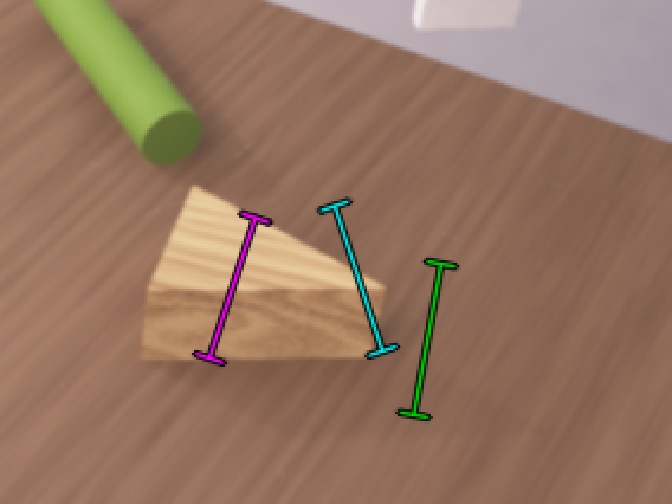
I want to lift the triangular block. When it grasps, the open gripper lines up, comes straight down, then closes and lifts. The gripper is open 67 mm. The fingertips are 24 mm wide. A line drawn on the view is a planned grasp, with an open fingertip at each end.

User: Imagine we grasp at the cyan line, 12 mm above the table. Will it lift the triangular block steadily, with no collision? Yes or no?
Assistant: Yes
